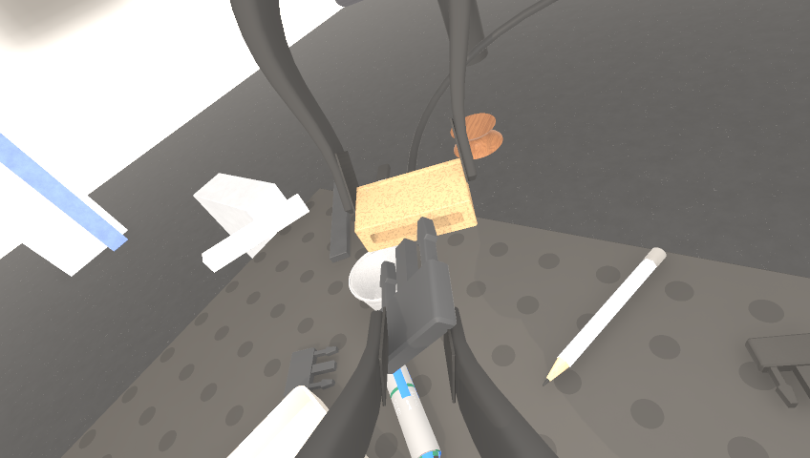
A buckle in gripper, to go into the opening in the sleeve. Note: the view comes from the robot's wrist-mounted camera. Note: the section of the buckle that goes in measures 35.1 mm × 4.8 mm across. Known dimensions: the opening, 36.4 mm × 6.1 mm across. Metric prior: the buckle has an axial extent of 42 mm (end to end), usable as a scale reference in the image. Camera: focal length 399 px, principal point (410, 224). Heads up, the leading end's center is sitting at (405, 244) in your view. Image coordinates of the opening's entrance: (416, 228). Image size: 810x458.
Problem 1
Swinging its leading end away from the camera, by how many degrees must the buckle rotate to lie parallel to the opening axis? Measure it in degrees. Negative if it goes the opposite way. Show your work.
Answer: If it were straight, the buckle would be seen about 51° from end-on
It's seen about 51° from end-on
Its back end leans 51 - 51 = 0°
Final answer: 0

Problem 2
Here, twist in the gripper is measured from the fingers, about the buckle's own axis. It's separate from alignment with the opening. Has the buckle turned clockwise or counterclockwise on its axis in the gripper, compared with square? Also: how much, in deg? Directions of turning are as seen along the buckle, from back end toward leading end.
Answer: 32 degrees clockwise

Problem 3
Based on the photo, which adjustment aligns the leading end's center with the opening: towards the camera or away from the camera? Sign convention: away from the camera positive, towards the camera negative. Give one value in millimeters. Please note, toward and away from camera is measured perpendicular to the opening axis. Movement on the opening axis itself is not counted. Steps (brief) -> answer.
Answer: Leading end at (405, 244), opening at (416, 228)
Gap along the axis ≈ 6.5 mm
Pushed straight in, it lands at (404, 230)
Its miss has a component of 1.5 px away from the camera
Scale that way ≈ 1.72 px/mm
Offset = 1.5 / 1.72 = 0.9 mm
Final answer: -0.9

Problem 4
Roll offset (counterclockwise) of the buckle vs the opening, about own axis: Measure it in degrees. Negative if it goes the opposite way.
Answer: +42

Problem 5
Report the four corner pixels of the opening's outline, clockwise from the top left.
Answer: (368, 235), (461, 211), (464, 221), (374, 244)

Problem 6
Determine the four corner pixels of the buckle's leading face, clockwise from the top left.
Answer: (421, 216), (433, 220), (391, 268), (380, 265)

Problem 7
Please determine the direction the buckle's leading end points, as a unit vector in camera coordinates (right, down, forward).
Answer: [-0.06, -0.74, 0.67]

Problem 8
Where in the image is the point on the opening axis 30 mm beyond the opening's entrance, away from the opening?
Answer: (422, 296)

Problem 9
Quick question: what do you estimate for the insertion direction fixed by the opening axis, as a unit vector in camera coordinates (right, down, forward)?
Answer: [-0.06, -0.74, 0.67]

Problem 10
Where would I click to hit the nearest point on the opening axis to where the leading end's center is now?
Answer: (417, 241)
